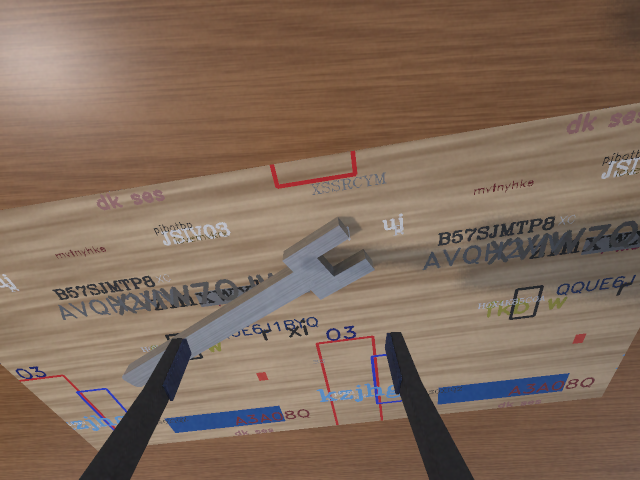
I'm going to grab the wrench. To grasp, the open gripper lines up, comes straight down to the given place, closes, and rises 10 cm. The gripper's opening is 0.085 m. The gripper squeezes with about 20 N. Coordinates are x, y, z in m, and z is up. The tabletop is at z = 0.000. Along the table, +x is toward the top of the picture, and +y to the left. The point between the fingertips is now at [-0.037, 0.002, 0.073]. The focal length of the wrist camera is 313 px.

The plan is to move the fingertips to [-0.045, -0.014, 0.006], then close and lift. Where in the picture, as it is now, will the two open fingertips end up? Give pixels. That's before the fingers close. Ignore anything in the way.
[253, 266] and [388, 262]

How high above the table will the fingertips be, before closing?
0.006 m

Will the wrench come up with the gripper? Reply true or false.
true

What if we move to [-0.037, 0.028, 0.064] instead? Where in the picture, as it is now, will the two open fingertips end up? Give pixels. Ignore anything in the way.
[139, 330] and [325, 325]

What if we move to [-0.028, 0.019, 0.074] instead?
[141, 334] and [346, 328]
